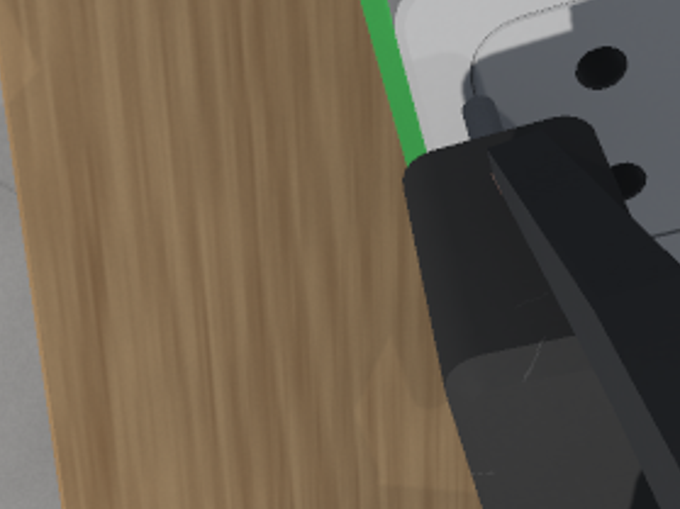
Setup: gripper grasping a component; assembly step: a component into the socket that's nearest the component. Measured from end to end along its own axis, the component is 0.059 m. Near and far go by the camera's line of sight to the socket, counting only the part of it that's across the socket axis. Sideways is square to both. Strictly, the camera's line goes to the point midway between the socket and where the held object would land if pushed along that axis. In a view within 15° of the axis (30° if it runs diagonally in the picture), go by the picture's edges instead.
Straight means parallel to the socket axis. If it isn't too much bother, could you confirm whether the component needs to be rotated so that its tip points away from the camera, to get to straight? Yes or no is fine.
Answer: Yes
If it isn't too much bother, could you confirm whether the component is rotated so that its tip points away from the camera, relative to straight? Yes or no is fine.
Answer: No
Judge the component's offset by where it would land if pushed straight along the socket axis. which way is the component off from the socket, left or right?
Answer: left
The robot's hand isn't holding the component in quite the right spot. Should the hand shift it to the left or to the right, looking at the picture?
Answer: It should shift it to the right.
